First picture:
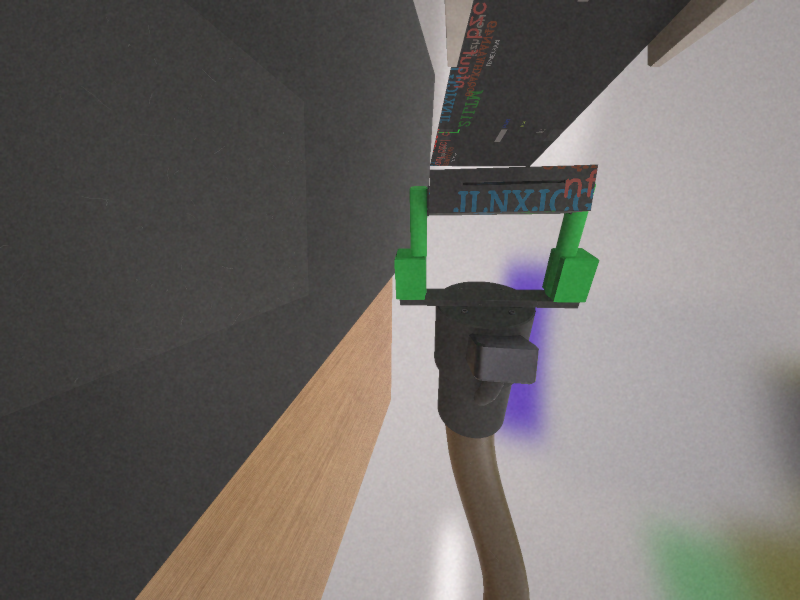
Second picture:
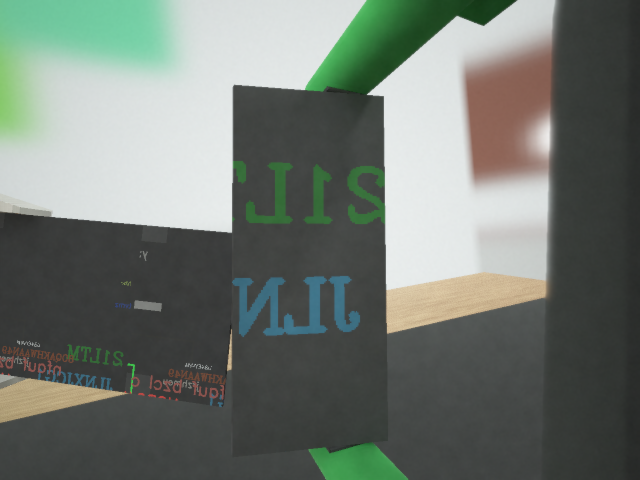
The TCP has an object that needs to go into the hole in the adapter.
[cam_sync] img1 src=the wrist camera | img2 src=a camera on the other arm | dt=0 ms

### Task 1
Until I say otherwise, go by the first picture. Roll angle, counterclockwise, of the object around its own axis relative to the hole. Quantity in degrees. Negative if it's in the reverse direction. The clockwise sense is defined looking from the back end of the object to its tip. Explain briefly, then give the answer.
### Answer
Across its tip, its midline runs from (432,165) to (527,165)
Matched to the hole, that would run from (432,165) to (527,165)
So it's rolled about 0°
Answer: 0
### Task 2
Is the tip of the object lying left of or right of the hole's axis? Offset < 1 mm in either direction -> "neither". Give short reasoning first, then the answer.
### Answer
Tip at (479,165), hole at (512,182)
Gap along the axis ≈ 2.8 mm
Pushed straight in, it lands at (478,166)
Its miss has a component of 34.8 px left
Scale that way ≈ 1.86 px/mm
Offset = 34.8 / 1.86 = 18.7 mm
Answer: Left
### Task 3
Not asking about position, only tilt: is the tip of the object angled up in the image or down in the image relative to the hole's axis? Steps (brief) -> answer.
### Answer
Tip at (479,165)
50 mm back along its center line: (519,98)
If it were straight, that would be at (504,137)
The difference has a component of 40.1 px up in the image
At about 3.13 px/mm, that's 40.1 / 3.13 = 12.8 mm
Its back end leans asin(12.8 / 50) = 15° that way, so its tip points down in the image
Answer: Down
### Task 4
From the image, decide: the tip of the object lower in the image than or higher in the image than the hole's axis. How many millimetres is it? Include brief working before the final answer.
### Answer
Tip at (479,165), hole at (512,182)
Gap along the axis ≈ 2.8 mm
Pushed straight in, it lands at (478,166)
Its miss has a component of 16.6 px up in the image
Scale that way ≈ 1.97 px/mm
Offset = 16.6 / 1.97 = 8.4 mm
Answer: Higher, 8.4 mm
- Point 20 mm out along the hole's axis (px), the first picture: (524,176)
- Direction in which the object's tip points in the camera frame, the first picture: [0.00, 0.00, 1.00]
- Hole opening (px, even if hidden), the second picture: (238,260)
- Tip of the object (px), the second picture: (231,319)
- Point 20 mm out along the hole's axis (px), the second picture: (164,261)
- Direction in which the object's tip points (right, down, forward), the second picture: [0.99, 0.09, -0.10]
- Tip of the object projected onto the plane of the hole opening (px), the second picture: (241,318)
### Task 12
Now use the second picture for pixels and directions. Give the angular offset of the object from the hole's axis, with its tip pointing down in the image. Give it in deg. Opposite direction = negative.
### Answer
7
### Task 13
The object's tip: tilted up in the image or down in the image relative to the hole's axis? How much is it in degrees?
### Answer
Down, 7°
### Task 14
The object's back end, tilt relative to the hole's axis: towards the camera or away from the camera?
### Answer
Away
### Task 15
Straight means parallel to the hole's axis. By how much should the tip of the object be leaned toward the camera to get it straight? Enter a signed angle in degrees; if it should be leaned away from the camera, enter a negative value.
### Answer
-14°
